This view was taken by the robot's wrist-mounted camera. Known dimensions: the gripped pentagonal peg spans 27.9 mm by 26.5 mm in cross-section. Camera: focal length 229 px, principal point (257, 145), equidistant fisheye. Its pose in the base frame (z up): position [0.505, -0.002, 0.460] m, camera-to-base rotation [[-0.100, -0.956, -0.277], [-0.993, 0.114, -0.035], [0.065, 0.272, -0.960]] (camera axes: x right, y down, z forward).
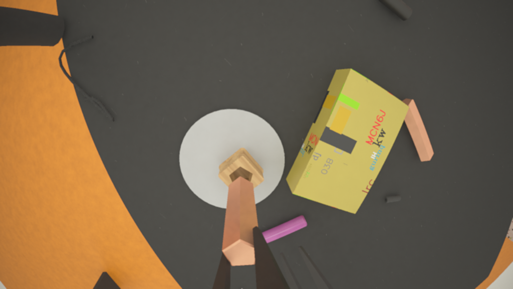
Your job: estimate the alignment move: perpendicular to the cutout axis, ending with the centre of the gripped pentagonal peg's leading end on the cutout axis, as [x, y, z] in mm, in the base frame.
[0.0, 0.0, 0.0]

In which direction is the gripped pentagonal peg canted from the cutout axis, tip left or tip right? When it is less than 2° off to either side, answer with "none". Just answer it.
none

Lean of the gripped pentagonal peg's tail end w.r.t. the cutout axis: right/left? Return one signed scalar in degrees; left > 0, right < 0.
0

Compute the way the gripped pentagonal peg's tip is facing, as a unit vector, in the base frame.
[0.00, 0.00, -1.00]

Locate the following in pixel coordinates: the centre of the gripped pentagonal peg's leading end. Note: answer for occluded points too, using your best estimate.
(241, 187)

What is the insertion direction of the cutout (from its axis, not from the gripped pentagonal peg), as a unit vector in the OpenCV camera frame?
[-0.06, -0.27, 0.96]

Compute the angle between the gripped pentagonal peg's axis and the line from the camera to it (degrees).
26°

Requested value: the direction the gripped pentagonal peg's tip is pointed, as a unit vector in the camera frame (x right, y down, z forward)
[-0.06, -0.27, 0.96]

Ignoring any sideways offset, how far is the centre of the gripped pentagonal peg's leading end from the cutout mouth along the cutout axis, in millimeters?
Hard to tell from this far: probably 17 to 47 mm. A closer look would help.

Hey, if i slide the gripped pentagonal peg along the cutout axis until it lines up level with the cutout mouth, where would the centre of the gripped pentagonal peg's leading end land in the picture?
(241, 178)

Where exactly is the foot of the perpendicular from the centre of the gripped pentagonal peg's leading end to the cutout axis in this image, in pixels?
(241, 187)
